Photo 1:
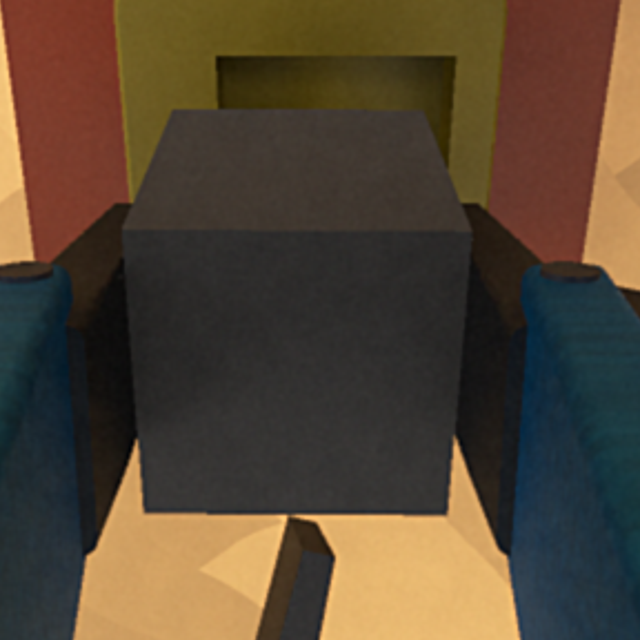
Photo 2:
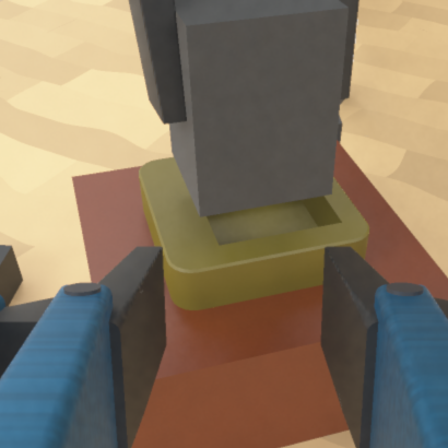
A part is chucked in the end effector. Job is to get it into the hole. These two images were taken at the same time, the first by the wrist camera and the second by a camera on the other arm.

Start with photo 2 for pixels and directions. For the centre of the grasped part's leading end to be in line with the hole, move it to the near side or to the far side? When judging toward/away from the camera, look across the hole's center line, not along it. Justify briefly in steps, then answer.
Photo 2: leading end at (247, 172), hole at (262, 198)
Photo 1: leading end at (297, 226), hole at (333, 170)
Let g be the gap along the axis, d the offset away from photo 2's camera, and s the offset to the right in photo 2
s ≈ -3.8 mm
In photo 2 it looks 6.3 mm out along the axis: 0.83 g + 0.56 d + 0.01 s = 6.3
In photo 1 it looks 7.0 mm out along the axis: 0.36 g - 0.86 d + 0.37 s = 7.0
Solving: g = 11.1 mm, d = -5.1 mm
Answer: Far side
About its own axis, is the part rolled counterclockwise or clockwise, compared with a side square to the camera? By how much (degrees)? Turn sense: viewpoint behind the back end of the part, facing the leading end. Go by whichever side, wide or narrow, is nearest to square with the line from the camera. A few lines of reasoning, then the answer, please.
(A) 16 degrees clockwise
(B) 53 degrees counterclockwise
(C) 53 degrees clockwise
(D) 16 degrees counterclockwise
Across its leading end, its midline runs from (184, 182) to (307, 162)
Square to the camera, that would run from (183, 173) to (311, 171)
So it's rolled about 16° counterclockwise
Answer: D
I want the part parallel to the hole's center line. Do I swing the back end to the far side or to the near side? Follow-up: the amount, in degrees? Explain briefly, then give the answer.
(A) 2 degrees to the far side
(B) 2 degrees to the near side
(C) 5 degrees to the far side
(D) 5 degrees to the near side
Leading end at (247, 172)
30 mm back along its center line: (246, 49)
If it were straight, that would be at (247, 51)
The difference has a component of 2.1 px to the far side
At about 1.85 px/mm, that's 2.1 / 1.85 = 1.1 mm
Its back end leans asin(1.1 / 30) = 2° that way, so its leading end points to the near side
Answer: B
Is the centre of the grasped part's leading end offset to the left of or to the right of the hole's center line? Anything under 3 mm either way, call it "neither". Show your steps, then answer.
Leading end at (247, 172), hole at (262, 198)
Gap along the axis ≈ 11.2 mm
Pushed straight in, it lands at (247, 209)
Its miss has a component of 14.4 px left
Scale that way ≈ 3.78 px/mm
Offset = 14.4 / 3.78 = 3.8 mm
Answer: Left
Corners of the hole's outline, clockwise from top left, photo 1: (215, 56), (456, 56), (440, 273), (223, 272)
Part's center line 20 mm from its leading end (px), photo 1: (296, 289)
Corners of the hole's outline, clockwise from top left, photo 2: (188, 176), (298, 158), (342, 222), (219, 245)
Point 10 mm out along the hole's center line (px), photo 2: (262, 165)
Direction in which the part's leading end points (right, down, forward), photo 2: [0.02, 0.74, 0.67]
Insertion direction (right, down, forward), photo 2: [0.00, 0.72, 0.70]
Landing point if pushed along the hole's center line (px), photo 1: (297, 195)
